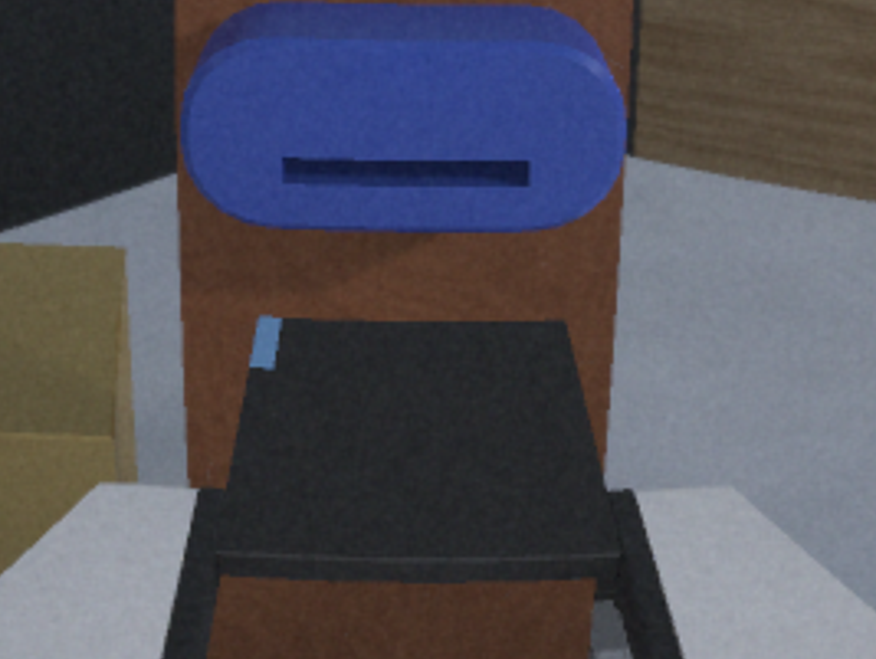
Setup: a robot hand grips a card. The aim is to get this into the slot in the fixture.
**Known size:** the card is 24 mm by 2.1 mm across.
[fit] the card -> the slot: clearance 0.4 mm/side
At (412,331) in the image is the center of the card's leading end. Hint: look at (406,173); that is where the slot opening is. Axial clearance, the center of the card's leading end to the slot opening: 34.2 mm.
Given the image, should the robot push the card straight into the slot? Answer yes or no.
Yes. It's lined up and straight, so push it straight in.
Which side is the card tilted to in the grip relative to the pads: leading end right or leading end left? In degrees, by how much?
0°
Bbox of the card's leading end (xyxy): [259, 315, 565, 340]
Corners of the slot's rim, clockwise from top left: (282,157), (530,160), (529,186), (282,183)
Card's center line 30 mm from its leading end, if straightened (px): (420,551)
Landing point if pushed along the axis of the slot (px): (407,173)
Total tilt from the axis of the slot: 0°
